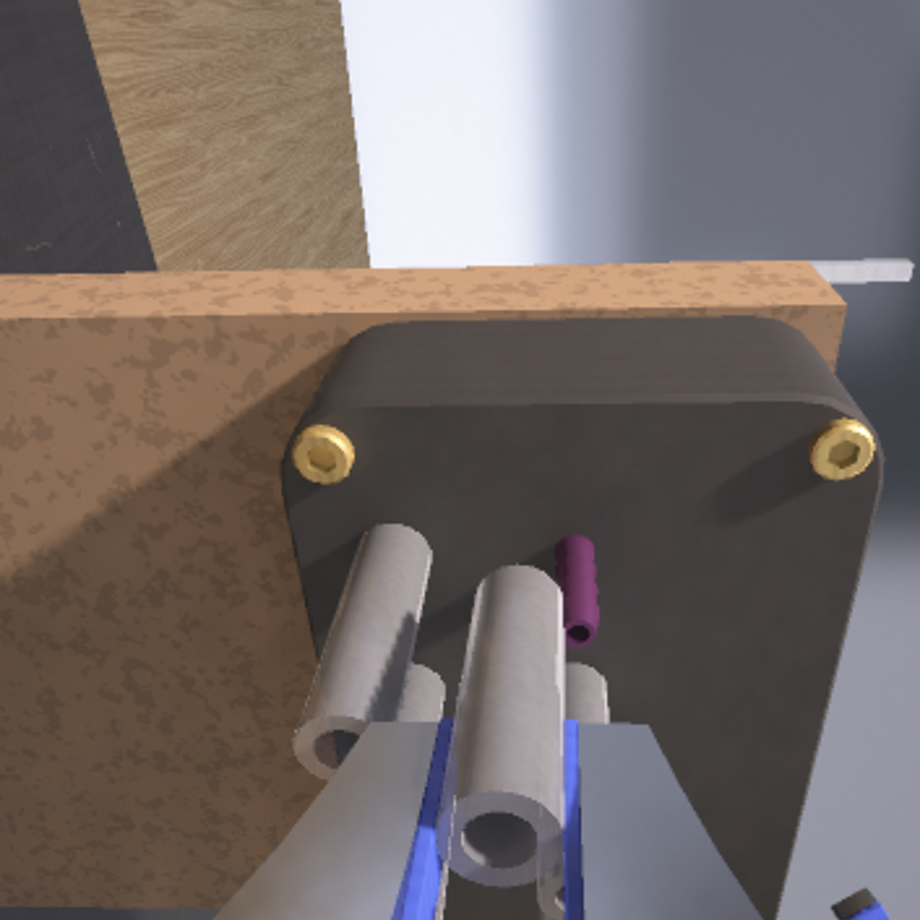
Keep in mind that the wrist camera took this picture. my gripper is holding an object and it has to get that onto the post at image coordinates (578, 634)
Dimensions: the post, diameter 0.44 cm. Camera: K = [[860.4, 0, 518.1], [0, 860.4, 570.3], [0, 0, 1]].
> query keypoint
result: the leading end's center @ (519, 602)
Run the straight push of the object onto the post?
No. Tilt the object's back end 6.5 degrees further from the camera, pivoting on its leading end. Shift the object 5.5 mm to the right and 4.4 mm further from the camera. Then slide it straight on.
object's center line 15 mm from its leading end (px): (511, 701)
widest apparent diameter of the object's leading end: 88 px
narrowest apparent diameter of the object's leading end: 75 px
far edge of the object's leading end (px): (520, 639)
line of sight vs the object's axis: 30.4 degrees
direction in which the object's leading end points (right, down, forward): [0.04, -0.47, 0.88]
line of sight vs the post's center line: 38.9 degrees
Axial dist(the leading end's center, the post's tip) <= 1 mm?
yes
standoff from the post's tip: 0.8 mm
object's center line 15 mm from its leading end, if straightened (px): (513, 719)
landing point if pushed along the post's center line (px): (519, 596)
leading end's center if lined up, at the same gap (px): (578, 639)
